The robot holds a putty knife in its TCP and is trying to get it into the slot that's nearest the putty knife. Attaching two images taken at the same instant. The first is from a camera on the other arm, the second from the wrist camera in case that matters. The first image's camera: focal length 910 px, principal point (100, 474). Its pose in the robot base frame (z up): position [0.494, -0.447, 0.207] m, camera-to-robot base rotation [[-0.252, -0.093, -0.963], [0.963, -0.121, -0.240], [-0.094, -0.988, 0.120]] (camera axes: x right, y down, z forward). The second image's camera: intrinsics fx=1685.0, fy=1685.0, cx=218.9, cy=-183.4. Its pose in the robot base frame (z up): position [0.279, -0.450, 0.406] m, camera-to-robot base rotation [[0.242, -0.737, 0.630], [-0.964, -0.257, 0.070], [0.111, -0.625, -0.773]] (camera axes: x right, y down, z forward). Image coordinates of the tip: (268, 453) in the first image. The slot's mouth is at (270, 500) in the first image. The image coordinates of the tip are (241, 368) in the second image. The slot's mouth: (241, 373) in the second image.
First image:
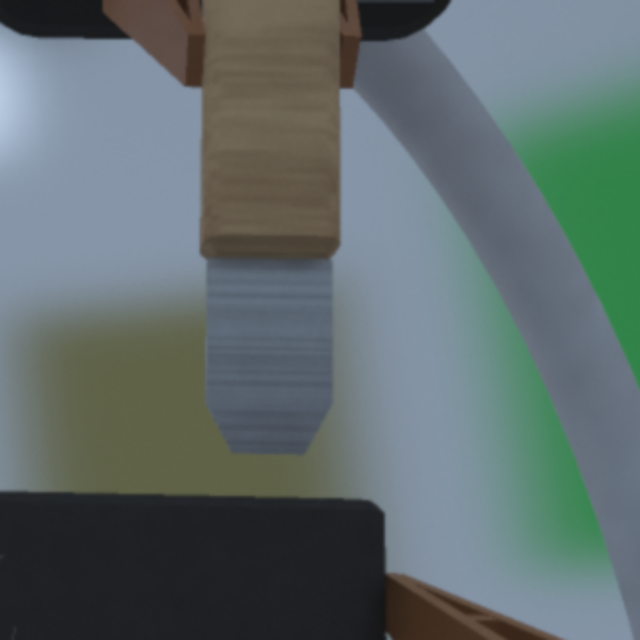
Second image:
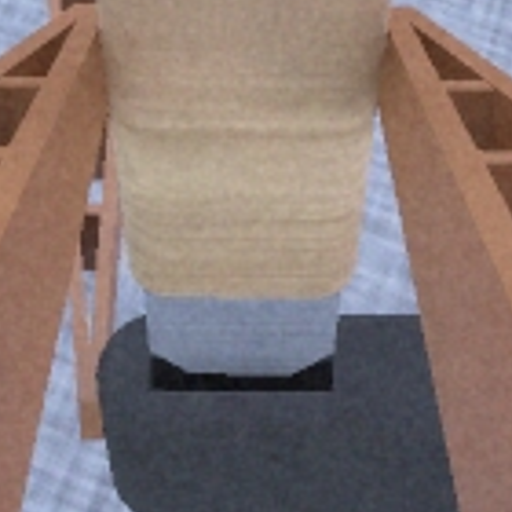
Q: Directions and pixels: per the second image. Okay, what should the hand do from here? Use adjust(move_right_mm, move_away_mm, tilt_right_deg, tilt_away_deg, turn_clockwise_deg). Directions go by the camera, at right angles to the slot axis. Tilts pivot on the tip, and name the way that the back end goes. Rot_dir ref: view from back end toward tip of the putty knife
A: adjust(0.0, 2.3, 0, 0, 0)
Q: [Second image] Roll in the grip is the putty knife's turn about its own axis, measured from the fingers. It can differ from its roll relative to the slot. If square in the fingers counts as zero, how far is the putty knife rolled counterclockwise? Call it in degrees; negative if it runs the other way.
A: 0
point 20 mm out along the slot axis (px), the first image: (270, 371)
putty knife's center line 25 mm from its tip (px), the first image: (268, 297)
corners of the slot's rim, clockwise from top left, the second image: (150, 356), (333, 358), (333, 391), (149, 389)
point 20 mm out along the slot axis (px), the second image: (242, 301)
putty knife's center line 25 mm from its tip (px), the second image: (242, 273)
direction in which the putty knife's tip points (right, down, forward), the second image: [0.01, 0.63, 0.78]
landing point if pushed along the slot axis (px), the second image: (241, 393)
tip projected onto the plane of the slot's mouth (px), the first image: (268, 501)
